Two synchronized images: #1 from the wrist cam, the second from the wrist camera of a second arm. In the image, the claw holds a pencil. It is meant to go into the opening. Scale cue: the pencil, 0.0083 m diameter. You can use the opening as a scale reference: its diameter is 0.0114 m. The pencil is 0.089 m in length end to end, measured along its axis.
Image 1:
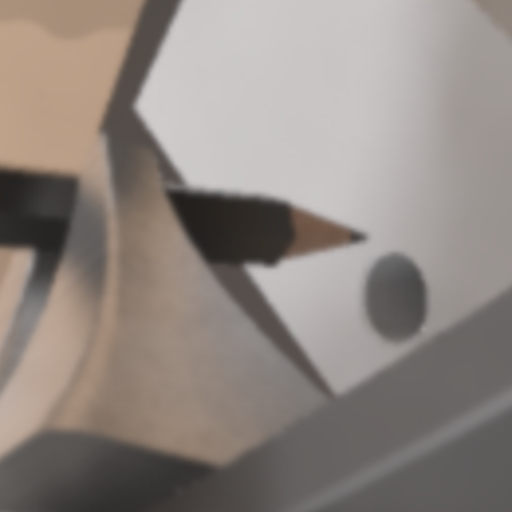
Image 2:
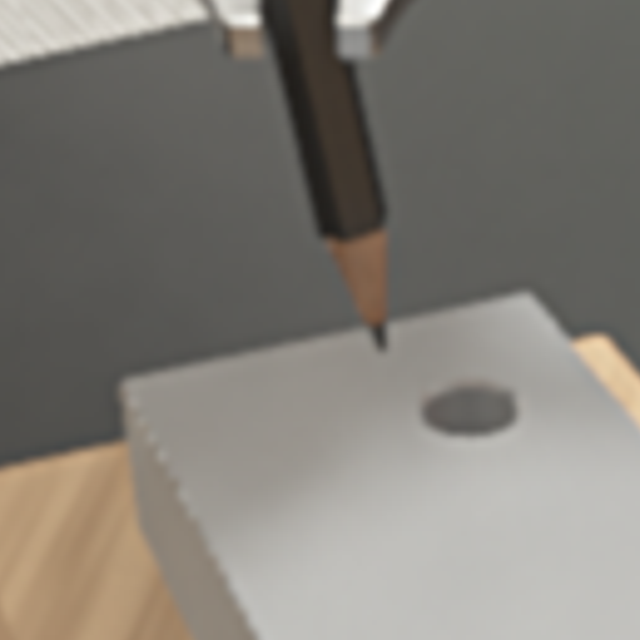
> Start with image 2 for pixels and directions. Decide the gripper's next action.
Tilt the pencil's tail end 9 deg right, pivoting on its leading end. Move the pencil 9.8 mm right and 3.5 mm farther from the camera. Then push it straight in.
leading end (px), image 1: (365, 237)
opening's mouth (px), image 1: (391, 298)
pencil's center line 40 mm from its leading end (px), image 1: (94, 214)
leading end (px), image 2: (382, 349)
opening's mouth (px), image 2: (470, 408)
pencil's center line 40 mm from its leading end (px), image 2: (305, 20)
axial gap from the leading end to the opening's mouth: 10.4 mm
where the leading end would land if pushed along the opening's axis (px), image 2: (386, 427)
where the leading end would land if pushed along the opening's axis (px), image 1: (430, 234)
